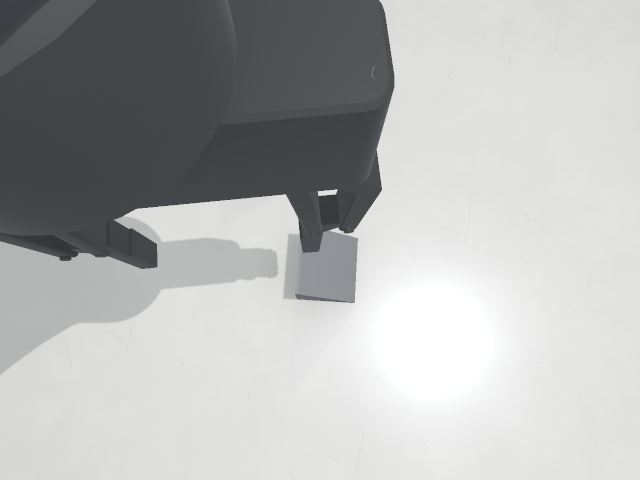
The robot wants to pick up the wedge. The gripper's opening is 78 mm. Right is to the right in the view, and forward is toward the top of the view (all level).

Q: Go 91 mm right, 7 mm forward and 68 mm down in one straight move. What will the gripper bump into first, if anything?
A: Nothing
